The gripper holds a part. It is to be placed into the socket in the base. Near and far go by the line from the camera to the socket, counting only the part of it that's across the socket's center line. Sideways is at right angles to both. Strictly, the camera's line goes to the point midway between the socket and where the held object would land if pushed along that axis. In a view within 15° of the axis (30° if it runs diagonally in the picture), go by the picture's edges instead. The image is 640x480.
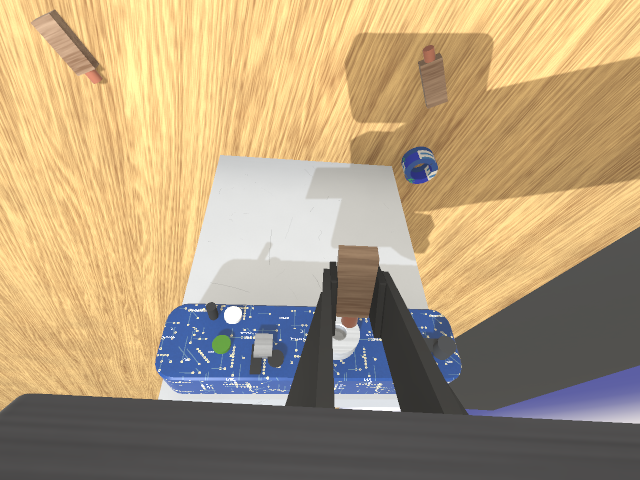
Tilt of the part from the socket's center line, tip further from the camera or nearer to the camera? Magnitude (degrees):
nearer, 10°
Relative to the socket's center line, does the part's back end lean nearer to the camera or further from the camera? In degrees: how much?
further, 10°
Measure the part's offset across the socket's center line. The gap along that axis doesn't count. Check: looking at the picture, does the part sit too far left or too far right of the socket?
Too far right
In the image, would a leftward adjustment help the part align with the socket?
Yes
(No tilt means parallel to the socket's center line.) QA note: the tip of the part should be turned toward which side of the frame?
Left
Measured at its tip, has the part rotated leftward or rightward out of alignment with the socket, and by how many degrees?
Rightward, 9°
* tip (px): (349, 321)
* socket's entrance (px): (338, 331)
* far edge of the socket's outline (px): (341, 325)
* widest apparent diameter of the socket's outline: 16 px
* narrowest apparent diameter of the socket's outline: 15 px
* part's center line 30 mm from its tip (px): (357, 260)
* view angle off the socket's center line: 25°
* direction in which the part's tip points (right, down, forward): [-0.03, 0.78, 0.63]
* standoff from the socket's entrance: 10.0 mm
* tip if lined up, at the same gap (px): (343, 320)
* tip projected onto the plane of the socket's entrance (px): (344, 332)
